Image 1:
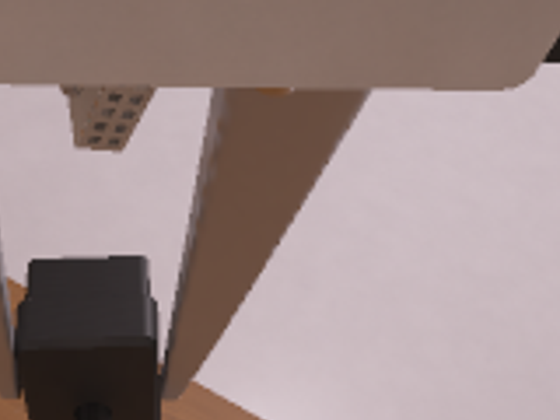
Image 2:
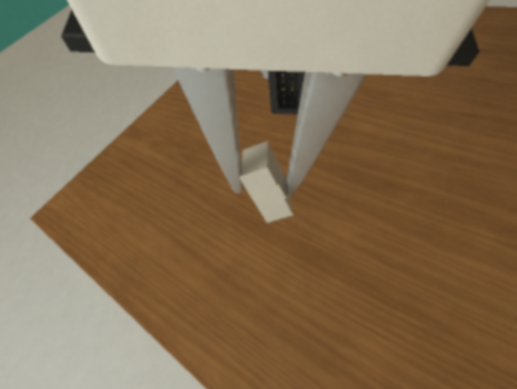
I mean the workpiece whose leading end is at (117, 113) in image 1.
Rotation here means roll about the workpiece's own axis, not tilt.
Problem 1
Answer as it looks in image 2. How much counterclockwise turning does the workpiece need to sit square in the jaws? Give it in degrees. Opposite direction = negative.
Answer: -25
